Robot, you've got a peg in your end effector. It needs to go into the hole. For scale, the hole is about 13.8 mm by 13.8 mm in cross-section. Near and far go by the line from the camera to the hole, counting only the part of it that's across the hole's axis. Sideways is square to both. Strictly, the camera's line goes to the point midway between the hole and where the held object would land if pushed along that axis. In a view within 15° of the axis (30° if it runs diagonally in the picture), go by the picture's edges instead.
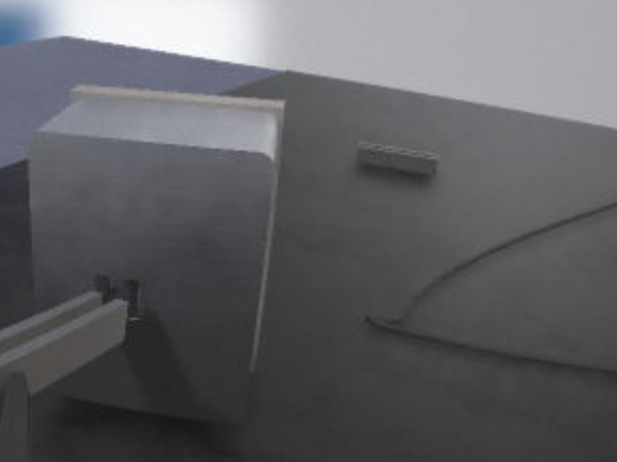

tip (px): (108, 315)
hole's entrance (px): (115, 297)
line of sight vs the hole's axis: 36 degrees
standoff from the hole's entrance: 10.1 mm
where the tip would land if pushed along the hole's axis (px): (117, 297)
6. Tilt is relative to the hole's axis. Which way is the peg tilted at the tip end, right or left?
Right
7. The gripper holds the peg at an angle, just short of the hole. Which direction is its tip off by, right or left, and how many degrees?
Right, 20 degrees
